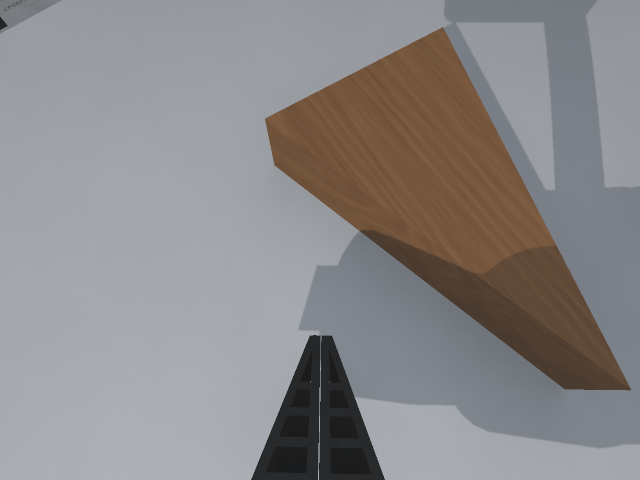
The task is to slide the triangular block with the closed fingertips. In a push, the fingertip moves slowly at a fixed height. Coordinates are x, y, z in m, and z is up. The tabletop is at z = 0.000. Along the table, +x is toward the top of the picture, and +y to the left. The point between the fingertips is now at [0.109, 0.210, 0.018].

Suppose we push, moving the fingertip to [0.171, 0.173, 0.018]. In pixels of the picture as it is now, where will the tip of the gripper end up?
[429, 161]

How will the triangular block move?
It slides along with almost no turn.
